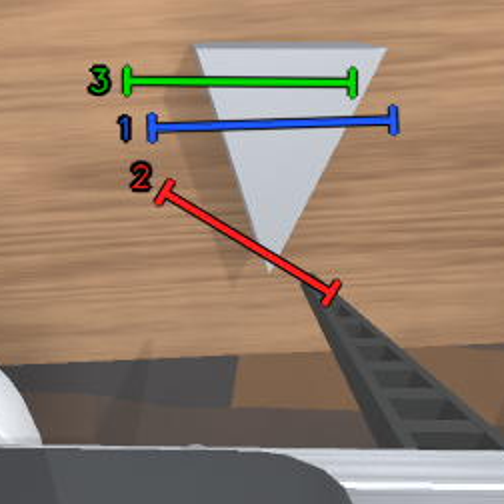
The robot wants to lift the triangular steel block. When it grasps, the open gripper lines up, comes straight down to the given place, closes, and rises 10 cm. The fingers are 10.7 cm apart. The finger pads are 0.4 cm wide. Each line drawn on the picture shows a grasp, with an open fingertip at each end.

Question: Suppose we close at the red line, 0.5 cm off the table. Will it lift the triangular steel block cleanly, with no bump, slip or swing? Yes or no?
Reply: No
